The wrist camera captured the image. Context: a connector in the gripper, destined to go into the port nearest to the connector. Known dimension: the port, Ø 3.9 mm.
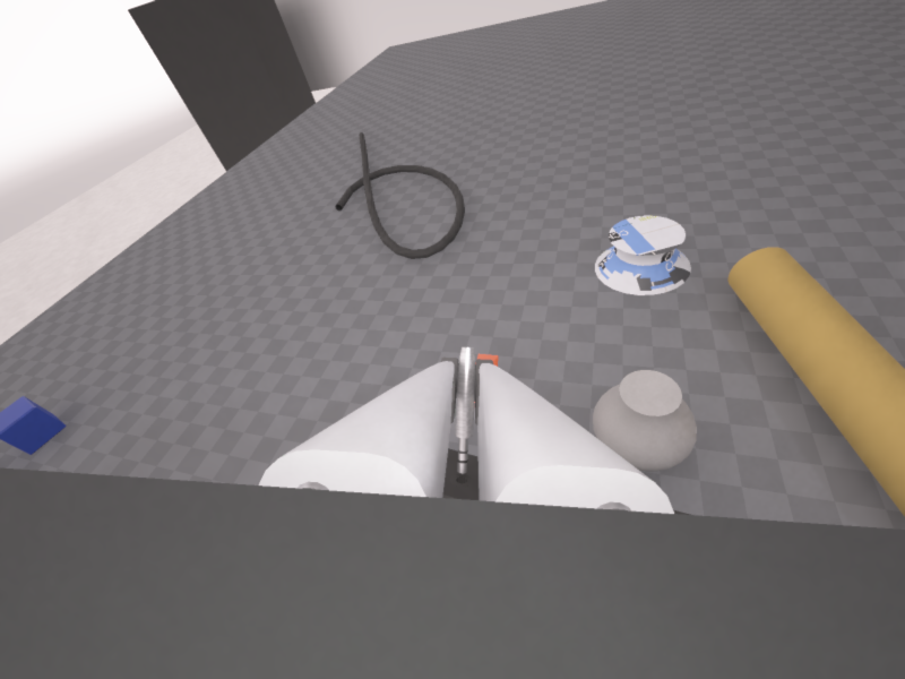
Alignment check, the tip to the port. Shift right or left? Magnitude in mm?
Left, 0.2 mm
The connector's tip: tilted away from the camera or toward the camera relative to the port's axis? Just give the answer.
Toward
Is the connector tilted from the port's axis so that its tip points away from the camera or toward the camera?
Toward
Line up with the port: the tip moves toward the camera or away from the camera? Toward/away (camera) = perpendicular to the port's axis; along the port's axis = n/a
Toward
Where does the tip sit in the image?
[462, 472]
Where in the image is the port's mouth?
[461, 480]
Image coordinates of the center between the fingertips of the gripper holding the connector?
[466, 374]
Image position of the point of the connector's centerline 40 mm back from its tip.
[467, 364]
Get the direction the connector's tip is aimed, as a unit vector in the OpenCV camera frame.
[-0.04, 1.00, 0.09]
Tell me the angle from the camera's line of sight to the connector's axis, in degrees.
67°
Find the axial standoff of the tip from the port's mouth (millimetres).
1.3 mm
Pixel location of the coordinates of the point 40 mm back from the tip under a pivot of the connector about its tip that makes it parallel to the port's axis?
[467, 368]
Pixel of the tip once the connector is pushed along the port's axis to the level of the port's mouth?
[462, 475]
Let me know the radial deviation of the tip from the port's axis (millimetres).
2.9 mm
